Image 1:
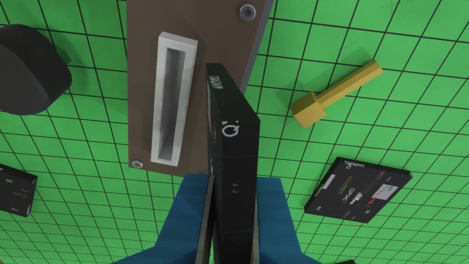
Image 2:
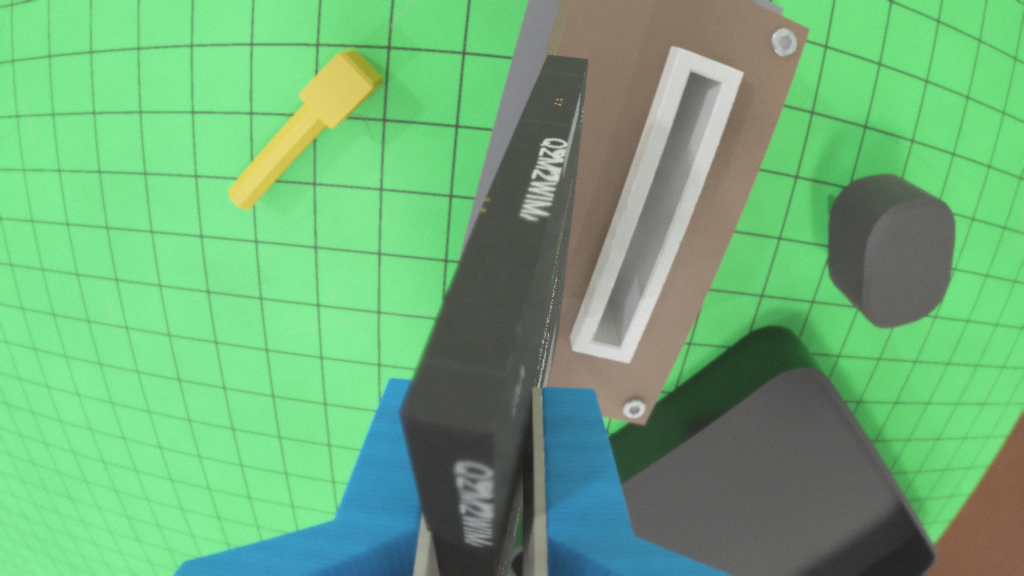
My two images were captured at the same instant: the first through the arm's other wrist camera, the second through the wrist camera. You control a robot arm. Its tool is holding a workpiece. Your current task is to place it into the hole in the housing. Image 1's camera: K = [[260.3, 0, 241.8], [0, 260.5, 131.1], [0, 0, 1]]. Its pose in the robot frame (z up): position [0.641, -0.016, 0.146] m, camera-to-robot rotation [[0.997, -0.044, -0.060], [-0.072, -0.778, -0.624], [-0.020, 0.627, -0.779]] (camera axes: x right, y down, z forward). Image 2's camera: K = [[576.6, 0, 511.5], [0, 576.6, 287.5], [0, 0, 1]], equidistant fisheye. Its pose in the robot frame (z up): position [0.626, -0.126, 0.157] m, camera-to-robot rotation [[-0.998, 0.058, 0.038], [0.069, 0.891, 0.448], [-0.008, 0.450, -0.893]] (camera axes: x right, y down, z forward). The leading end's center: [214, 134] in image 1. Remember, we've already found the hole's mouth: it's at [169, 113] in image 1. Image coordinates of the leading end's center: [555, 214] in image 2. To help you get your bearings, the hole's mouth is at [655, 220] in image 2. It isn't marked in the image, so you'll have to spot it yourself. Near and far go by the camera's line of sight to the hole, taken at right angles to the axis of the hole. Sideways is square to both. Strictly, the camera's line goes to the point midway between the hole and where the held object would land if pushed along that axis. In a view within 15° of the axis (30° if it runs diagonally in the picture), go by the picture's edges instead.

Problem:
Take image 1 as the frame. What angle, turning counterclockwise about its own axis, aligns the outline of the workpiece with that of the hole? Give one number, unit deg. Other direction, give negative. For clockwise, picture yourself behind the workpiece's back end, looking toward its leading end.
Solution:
-12
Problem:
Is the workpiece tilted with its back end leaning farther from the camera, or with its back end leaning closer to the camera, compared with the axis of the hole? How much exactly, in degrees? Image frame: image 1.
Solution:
closer, 19 degrees
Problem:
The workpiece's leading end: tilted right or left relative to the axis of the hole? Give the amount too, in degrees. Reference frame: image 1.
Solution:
left, 5 degrees
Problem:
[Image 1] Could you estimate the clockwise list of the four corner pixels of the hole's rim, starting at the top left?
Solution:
[166, 48], [185, 52], [170, 161], [157, 158]
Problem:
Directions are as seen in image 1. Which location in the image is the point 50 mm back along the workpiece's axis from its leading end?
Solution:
[227, 205]
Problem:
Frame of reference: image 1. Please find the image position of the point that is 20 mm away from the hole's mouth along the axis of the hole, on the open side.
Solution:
[157, 142]
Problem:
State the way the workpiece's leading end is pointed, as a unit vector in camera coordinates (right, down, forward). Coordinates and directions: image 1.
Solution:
[-0.17, -0.38, 0.91]
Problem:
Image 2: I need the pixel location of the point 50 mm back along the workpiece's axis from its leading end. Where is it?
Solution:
[498, 442]
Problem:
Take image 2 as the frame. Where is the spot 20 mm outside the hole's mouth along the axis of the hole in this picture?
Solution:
[680, 259]
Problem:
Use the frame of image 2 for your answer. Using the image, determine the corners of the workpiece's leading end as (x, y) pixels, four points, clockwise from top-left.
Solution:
[548, 54], [588, 58], [558, 331], [530, 326]
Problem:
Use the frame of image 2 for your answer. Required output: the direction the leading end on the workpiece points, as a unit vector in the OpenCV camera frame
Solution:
[0.20, -0.67, 0.72]
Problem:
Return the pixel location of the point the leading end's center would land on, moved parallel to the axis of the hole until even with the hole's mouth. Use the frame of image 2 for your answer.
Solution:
[552, 199]
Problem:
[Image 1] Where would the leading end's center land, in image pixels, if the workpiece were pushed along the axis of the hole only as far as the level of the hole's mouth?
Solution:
[216, 121]
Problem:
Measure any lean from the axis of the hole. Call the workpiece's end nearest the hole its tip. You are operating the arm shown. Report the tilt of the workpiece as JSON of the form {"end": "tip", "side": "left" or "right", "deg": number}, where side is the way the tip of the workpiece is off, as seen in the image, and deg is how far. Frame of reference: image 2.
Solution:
{"end": "tip", "side": "right", "deg": 17}
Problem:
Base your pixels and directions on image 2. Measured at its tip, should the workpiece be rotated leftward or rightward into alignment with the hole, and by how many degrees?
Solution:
Leftward, 17°
